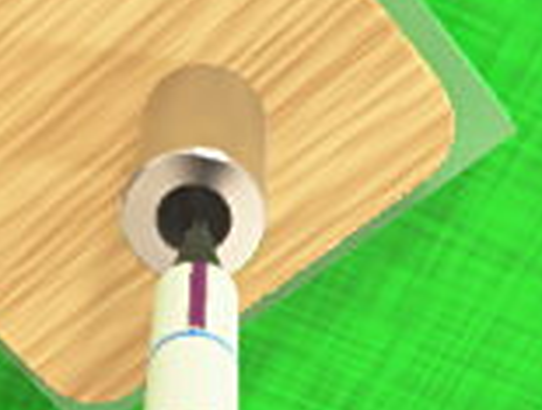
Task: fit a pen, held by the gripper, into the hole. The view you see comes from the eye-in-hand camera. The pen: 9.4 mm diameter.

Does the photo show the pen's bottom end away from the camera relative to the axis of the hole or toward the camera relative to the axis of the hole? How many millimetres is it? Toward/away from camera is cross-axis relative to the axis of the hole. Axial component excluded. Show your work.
Leading end at (199, 217), hole at (193, 219)
Gap along the axis ≈ 2.4 mm
Pushed straight in, it lands at (200, 209)
Its miss has a component of 10.9 px toward the camera
Scale that way ≈ 7.27 px/mm
Offset = 10.9 / 7.27 = 1.5 mm
Answer: 1.5 mm toward
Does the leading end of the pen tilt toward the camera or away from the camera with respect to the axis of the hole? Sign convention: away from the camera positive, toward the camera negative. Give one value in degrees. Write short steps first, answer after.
Leading end at (199, 217)
30 mm back along its center line: (193, 347)
If it were straight, that would be at (187, 329)
The difference has a component of 17.3 px away from the camera
At about 8.26 px/mm, that's 17.3 / 8.26 = 2.1 mm
Its rear end leans asin(2.1 / 30) = 4° that way, so its leading end points toward the camera
Answer: -4
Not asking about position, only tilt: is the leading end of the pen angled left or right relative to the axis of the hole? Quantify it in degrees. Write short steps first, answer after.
Leading end at (199, 217)
30 mm back along its center line: (193, 347)
If it were straight, that would be at (187, 329)
The difference has a component of 7.8 px right
At about 9.38 px/mm, that's 7.8 / 9.38 = 0.8 mm
Its rear end leans asin(0.8 / 30) = 2° that way, so its leading end points left
Answer: 2° left
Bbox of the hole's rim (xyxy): [154, 183, 232, 255]
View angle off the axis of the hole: 24°
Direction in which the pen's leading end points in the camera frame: [-0.01, -0.54, 0.84]
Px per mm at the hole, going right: 7.9
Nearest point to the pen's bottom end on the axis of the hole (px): (192, 227)
